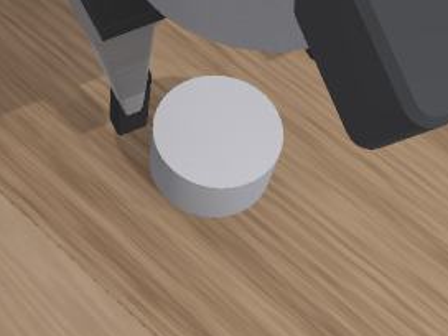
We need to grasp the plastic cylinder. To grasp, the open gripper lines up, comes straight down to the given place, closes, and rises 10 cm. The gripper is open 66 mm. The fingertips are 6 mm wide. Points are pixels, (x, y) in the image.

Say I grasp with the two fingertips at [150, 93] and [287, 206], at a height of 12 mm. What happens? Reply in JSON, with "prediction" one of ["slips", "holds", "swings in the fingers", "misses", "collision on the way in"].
{"prediction": "holds"}
